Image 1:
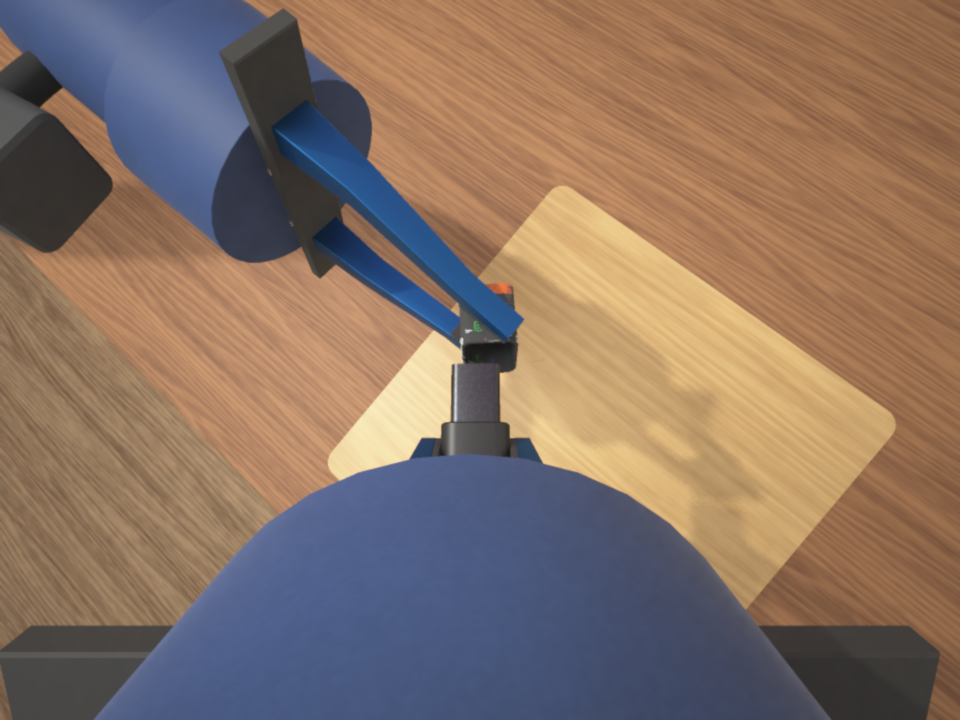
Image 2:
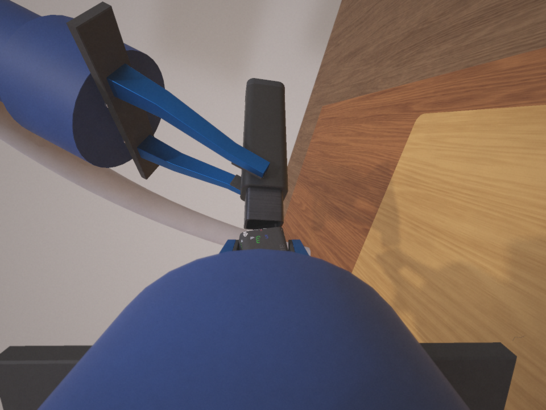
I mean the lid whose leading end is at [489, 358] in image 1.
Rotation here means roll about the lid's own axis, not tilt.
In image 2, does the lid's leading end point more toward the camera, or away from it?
Away

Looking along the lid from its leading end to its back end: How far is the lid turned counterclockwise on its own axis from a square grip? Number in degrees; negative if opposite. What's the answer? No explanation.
10
